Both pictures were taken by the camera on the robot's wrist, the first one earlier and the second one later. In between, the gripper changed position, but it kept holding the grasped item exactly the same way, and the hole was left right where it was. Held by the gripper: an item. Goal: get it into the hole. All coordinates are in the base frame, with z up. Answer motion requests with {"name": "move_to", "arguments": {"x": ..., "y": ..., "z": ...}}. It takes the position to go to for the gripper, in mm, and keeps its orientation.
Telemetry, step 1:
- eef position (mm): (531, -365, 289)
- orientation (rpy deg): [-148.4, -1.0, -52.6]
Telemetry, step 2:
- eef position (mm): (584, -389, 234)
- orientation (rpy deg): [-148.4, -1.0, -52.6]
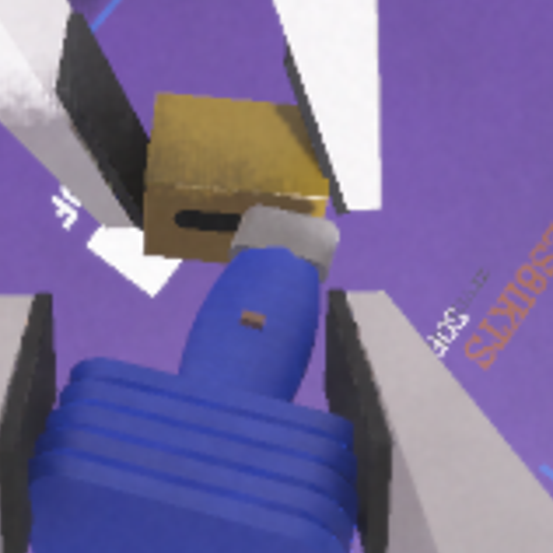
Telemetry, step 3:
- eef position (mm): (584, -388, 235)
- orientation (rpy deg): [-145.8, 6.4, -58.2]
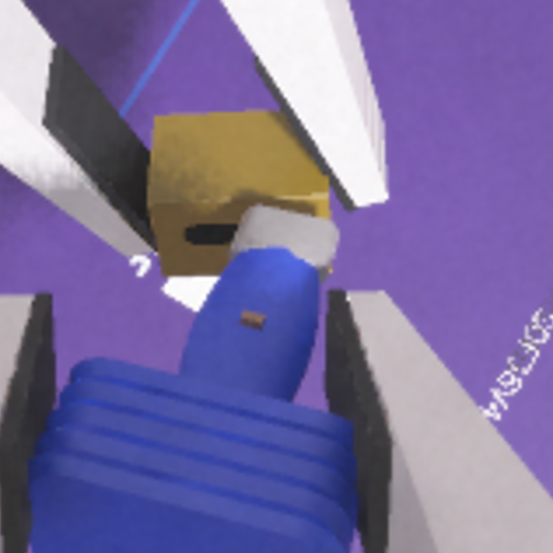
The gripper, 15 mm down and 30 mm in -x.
{"name": "move_to", "arguments": {"x": 554, "y": -388, "z": 220}}

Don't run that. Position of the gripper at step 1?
(531, -365, 289)

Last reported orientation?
[-145.8, 6.4, -58.2]
